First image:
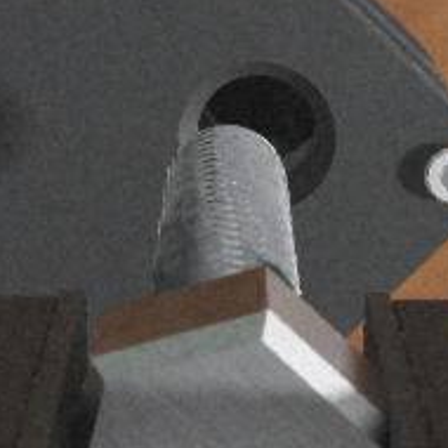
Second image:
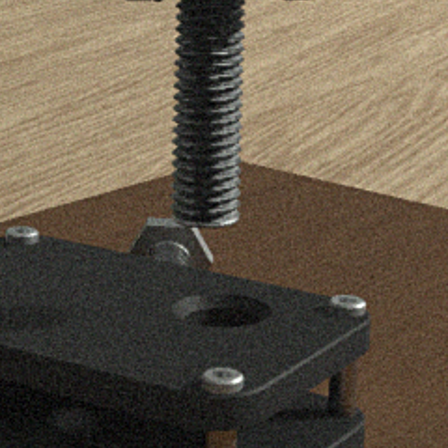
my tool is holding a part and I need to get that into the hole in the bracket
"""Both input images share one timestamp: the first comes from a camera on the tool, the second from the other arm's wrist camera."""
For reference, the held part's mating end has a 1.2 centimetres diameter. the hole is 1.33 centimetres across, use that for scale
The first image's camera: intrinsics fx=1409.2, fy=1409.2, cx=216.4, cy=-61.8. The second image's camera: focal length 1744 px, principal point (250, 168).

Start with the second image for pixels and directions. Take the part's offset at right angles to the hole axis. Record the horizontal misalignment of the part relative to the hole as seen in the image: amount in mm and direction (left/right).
3.4 mm left
